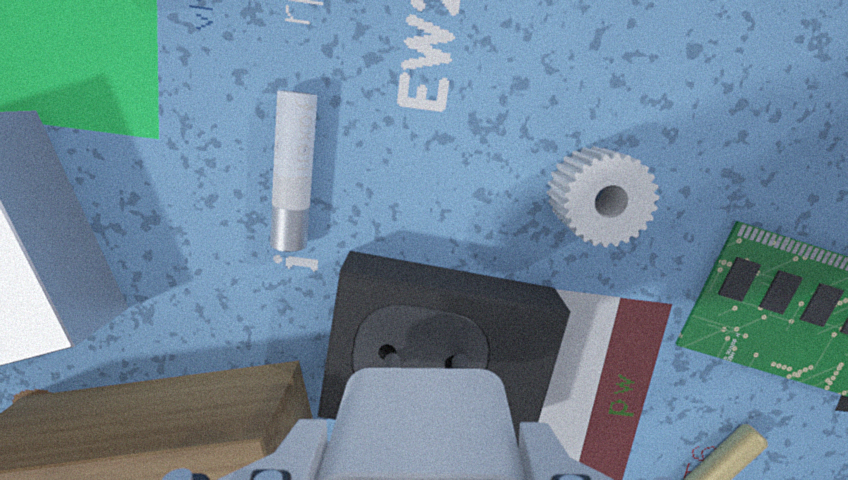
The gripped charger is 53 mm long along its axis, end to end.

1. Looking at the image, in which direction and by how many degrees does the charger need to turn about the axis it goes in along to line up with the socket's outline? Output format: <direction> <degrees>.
clockwise 11
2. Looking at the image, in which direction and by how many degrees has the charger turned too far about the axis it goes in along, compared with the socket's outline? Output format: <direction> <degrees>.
counterclockwise 11
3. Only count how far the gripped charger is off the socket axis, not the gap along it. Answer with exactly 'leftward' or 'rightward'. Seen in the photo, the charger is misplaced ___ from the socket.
rightward
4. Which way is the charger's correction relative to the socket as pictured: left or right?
Left
